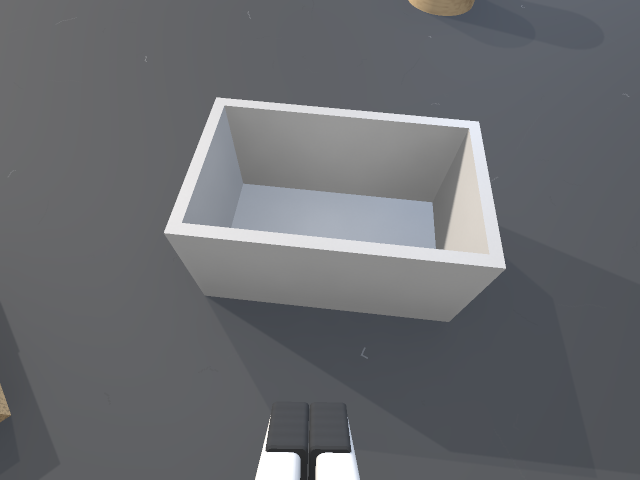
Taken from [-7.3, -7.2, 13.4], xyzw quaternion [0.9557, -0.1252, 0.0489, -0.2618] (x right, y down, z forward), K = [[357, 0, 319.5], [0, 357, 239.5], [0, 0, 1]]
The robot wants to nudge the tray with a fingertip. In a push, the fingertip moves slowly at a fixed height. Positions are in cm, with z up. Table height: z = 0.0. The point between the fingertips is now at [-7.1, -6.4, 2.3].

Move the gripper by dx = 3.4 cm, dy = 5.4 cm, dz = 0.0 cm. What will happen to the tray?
It slides, and turns counterclockwise by about 10° (seen from above).

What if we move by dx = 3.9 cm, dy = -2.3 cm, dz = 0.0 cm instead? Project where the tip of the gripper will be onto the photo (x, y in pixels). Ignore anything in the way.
[474, 471]
